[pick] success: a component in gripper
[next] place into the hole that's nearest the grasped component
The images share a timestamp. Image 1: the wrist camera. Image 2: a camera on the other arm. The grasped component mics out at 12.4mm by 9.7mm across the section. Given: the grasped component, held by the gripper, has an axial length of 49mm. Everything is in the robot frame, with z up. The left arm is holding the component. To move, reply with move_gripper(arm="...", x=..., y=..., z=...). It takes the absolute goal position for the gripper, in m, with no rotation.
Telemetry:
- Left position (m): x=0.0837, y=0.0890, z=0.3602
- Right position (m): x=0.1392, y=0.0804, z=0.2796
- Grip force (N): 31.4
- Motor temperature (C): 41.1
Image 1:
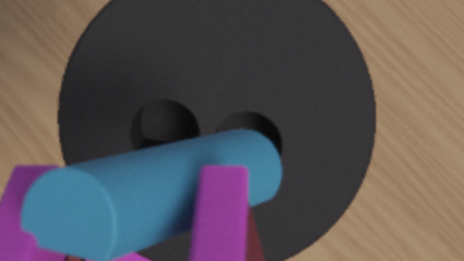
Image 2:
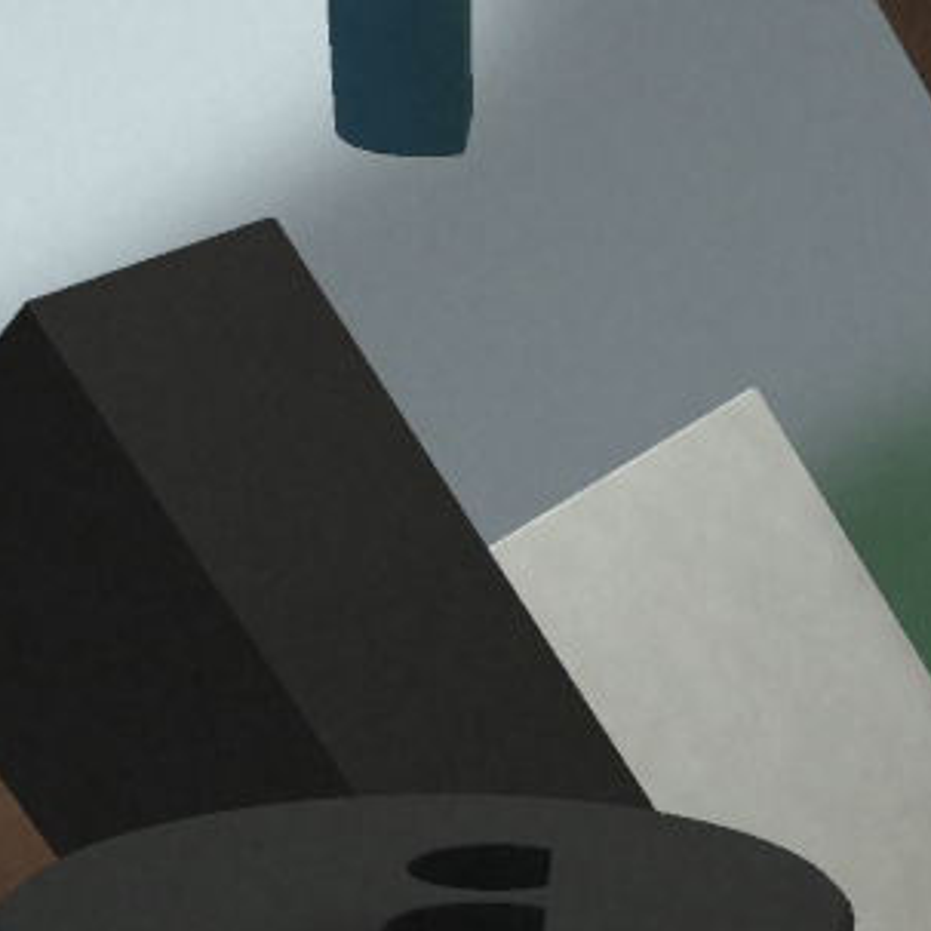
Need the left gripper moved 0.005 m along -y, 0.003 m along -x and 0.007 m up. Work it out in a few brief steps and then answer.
Now at x=0.0837, y=0.0890, z=0.3602
Move by x=-0.0030, y=-0.0050, z=0.0070
x: 0.0837 - 0.0030 = 0.0807
y: 0.0890 - 0.0050 = 0.0840
z: 0.3602 + 0.0070 = 0.3672
So: move_gripper(arm="left", x=0.0807, y=0.0840, z=0.3672)
